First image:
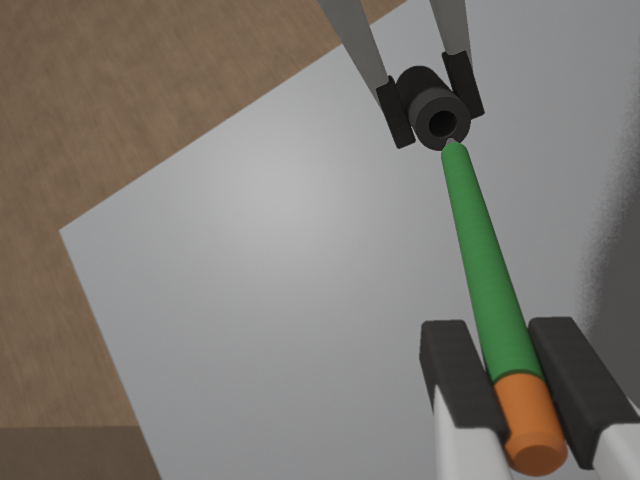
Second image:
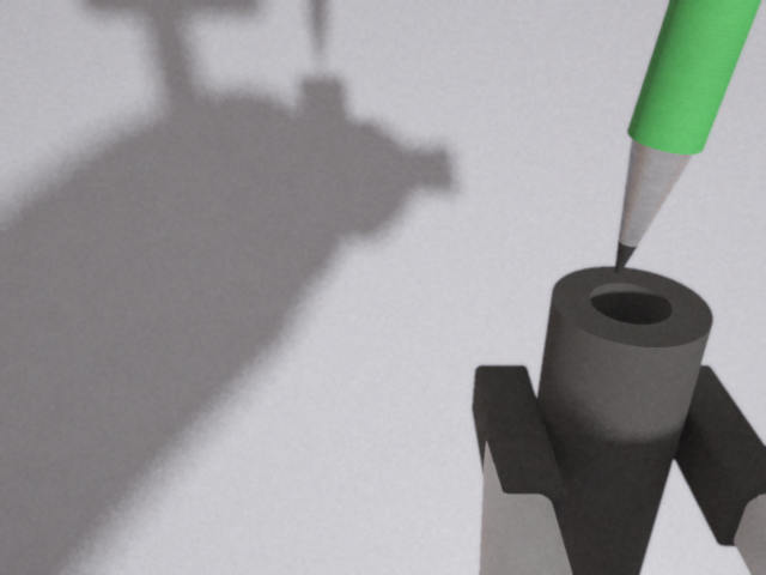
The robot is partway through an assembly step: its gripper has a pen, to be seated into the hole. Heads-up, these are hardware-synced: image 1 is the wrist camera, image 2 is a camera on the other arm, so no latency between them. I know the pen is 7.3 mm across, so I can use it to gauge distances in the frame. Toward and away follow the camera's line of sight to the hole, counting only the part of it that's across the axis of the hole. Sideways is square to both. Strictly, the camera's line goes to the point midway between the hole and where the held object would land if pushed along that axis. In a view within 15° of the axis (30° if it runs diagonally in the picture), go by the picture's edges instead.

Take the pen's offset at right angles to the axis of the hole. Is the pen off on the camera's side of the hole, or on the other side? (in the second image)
the other side
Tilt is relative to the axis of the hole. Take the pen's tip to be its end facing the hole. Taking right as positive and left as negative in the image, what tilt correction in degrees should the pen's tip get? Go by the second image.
7°
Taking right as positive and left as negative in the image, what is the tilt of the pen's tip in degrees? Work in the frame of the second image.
-7°
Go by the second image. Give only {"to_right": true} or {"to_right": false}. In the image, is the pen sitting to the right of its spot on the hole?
{"to_right": false}
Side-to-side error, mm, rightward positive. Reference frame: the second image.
-1.9 mm
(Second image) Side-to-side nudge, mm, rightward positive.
1.9 mm
